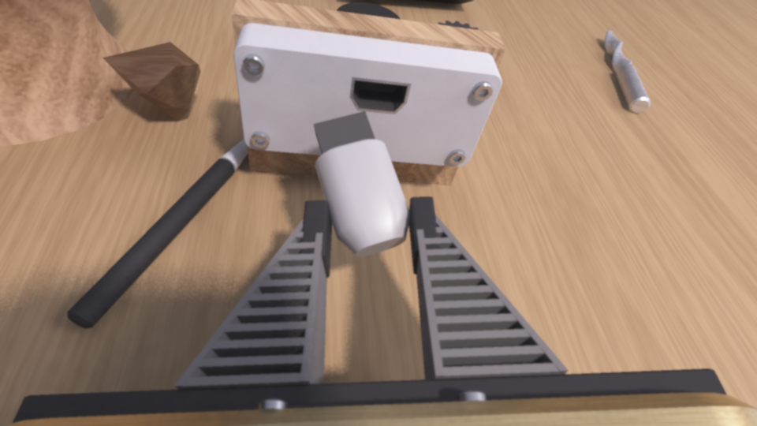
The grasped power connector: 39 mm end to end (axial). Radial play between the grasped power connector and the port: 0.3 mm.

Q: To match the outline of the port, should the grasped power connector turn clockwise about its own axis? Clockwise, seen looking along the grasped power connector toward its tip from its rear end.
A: Yes
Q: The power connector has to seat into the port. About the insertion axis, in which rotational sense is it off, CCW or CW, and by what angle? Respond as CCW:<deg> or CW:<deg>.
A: CCW:10
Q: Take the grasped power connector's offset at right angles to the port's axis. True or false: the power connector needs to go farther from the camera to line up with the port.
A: False
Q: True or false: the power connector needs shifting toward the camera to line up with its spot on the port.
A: True
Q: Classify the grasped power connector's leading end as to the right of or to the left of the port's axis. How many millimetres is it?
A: Left, 12 mm
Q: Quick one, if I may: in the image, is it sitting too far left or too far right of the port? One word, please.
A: left
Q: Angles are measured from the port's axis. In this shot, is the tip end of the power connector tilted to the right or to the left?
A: It's tilted to the left.
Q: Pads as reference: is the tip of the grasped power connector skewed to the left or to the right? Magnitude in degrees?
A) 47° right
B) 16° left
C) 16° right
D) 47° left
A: B
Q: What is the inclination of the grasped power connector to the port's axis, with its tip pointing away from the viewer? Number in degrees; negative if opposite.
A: -20
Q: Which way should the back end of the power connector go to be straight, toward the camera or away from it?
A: Toward the camera, by 20°.
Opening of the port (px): (379, 96)
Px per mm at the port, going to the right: 3.3
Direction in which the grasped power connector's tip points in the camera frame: [-0.31, -0.90, 0.30]
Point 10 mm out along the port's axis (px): (380, 117)
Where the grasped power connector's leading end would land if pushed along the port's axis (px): (340, 107)
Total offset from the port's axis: 12 mm
